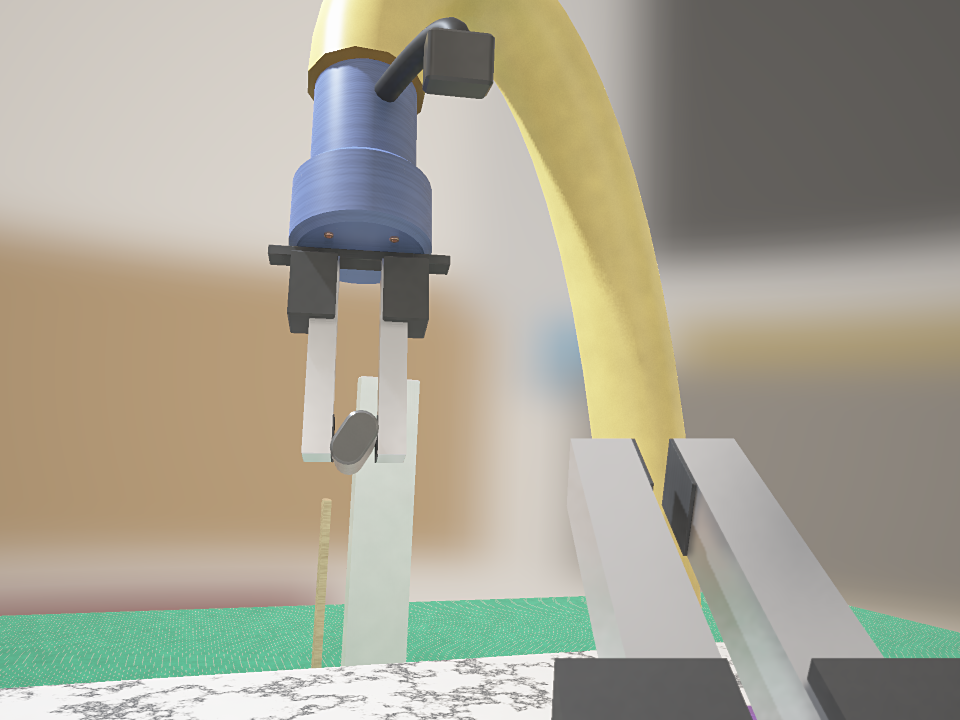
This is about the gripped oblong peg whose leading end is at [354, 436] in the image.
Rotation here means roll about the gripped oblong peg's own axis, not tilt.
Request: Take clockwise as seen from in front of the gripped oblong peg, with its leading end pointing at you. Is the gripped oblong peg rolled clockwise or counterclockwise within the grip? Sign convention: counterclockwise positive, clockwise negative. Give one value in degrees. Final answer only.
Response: -32
